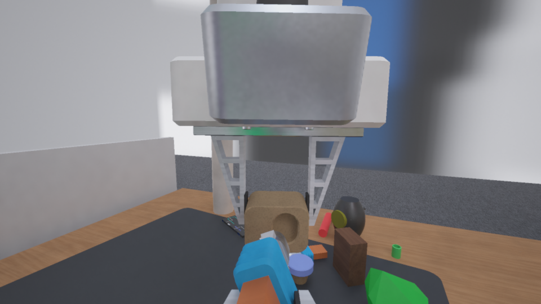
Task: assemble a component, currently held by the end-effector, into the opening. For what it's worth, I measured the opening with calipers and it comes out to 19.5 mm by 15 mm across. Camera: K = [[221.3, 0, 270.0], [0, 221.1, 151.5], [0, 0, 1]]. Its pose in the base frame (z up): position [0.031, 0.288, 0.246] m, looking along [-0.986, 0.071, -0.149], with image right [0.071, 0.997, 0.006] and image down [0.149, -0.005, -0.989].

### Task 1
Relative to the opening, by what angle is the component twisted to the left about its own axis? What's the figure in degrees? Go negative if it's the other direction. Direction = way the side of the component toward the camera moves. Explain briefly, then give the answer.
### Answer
Across its tip, its midline runs from [265, 248] to [286, 241]
Matched to the opening, that would run from [265, 244] to [287, 245]
So it's rolled about 22° to the left
So: 22
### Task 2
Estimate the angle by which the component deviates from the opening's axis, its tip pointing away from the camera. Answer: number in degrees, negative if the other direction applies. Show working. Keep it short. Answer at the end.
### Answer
Tip at [276, 245]
30 mm back along its center line: [270, 286]
If it were straight, that would be at [276, 292]
The difference has a component of 5.7 px nearer to the camera
At about 2.12 px/mm, that's 5.7 / 2.12 = 2.7 mm
Its rear end leans asin(2.7 / 30) = 5° that way, so its tip points further from the camera
So: 5
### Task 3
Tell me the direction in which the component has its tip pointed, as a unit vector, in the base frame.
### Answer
[-0.98, 0.17, -0.02]
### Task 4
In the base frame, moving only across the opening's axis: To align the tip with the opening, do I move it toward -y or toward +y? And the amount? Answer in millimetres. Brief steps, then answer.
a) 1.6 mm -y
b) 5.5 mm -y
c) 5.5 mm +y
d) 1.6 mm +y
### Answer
Move to the right ≈ 5.5 mm, along [0.10, 0.99, 0.05]
Move further from the camera ≈ 0.2 mm, along [-0.06, 0.05, -1.00]
y: 5.5 × 0.99 + 0.2 × 0.05 = 5.5 mm
So: c
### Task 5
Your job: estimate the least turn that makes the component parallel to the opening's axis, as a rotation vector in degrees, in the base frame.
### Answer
[1, 5, 4]
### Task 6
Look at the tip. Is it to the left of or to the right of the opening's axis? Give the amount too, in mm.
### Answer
5.5 mm left
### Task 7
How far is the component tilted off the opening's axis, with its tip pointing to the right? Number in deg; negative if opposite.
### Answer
4
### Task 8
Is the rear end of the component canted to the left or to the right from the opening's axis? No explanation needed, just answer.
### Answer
Left
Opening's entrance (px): [285, 229]
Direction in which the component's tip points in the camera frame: [0.10, -0.13, 0.99]
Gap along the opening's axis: 15.1 mm
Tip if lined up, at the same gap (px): [286, 245]
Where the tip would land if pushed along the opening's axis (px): [276, 229]
